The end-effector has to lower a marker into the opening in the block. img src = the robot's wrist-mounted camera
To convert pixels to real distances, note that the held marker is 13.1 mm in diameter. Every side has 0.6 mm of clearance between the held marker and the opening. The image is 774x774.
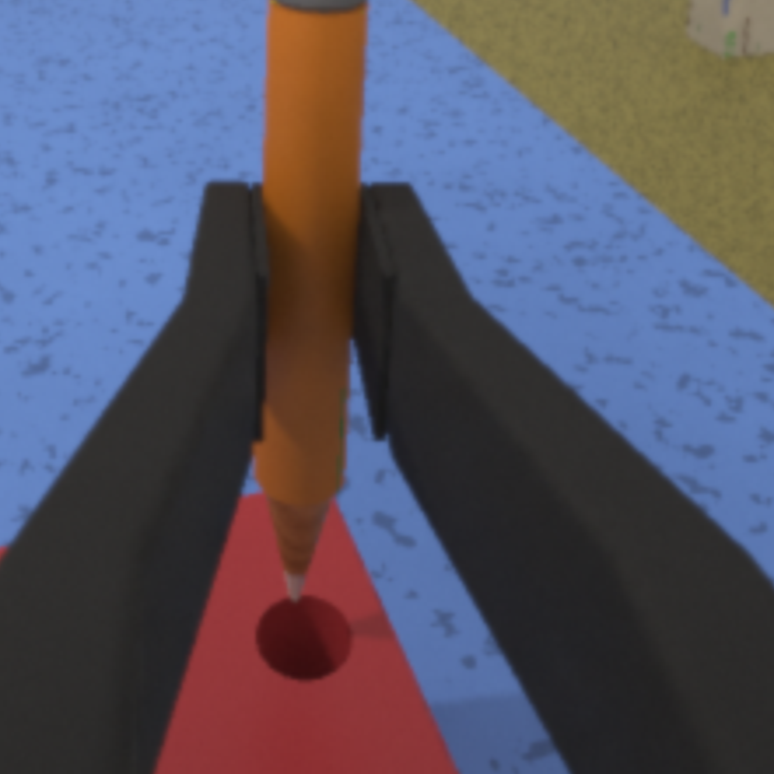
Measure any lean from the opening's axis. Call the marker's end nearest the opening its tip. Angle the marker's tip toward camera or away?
away
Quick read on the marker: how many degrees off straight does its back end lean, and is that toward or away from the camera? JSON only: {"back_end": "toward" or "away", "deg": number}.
{"back_end": "away", "deg": 2}
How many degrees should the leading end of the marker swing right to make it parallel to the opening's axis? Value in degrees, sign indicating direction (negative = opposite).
1
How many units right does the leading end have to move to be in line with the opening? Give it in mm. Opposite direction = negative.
1.4
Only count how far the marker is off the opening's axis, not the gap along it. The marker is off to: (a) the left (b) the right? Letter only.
a
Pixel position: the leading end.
[294, 596]
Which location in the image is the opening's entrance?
[303, 636]
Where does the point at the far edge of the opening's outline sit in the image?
[304, 595]
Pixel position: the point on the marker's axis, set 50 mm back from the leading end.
[306, 287]
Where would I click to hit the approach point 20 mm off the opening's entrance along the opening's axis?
[305, 524]
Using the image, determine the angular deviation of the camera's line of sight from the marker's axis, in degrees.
46°
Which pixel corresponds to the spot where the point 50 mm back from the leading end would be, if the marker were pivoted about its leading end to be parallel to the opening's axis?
[298, 296]
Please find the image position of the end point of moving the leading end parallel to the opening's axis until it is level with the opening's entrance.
[294, 634]
